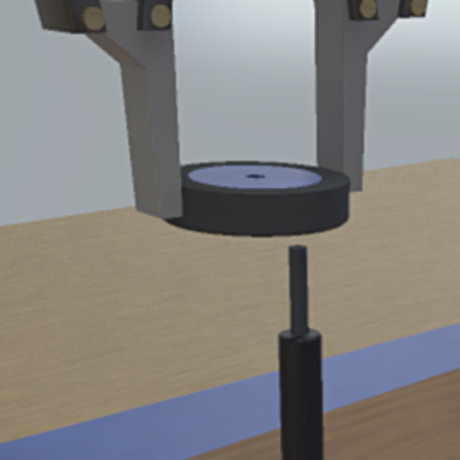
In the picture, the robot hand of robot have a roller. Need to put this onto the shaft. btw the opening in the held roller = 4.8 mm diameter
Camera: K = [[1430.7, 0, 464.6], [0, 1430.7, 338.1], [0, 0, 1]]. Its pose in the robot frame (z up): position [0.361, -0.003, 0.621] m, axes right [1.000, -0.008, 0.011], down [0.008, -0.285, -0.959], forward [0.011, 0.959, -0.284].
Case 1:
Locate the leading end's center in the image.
x=255, y=218

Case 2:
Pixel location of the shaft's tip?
x=297, y=246

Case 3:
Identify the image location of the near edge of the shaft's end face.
x=297, y=249

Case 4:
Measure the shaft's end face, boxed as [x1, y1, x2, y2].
[288, 244, 307, 249]

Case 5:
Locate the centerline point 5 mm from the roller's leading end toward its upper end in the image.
x=255, y=196

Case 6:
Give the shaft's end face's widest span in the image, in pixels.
19

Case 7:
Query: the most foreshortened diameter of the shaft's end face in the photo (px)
4

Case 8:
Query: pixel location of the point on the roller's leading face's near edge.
x=254, y=238

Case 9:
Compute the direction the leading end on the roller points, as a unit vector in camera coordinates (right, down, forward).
[-0.05, 0.96, 0.28]

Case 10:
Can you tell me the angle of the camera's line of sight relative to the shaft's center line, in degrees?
77

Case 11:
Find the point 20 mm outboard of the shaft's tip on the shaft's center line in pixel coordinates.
x=295, y=161

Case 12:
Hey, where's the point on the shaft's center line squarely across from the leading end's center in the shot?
x=297, y=219

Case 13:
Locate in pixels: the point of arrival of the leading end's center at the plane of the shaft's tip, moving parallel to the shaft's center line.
x=255, y=245

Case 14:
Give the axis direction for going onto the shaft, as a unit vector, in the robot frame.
[0.00, 0.00, -1.00]

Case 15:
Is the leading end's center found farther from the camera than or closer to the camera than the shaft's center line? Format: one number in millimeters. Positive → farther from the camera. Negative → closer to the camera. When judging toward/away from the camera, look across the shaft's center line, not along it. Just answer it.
3

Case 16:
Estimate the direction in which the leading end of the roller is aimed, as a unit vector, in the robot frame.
[-0.04, -0.01, -1.00]

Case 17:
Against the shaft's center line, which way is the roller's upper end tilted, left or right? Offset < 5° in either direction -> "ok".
ok

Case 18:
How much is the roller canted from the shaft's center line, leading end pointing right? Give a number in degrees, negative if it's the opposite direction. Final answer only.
-2

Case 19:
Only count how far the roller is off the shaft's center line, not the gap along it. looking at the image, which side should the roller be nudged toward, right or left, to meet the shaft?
right

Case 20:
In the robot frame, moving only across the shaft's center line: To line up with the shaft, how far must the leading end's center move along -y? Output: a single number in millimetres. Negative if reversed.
1
